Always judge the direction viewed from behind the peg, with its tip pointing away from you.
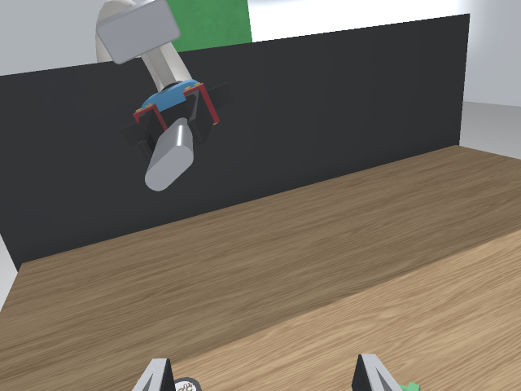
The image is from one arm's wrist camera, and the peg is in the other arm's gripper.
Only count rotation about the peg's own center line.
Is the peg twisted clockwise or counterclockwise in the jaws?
clockwise

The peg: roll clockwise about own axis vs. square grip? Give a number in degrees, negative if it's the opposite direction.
19
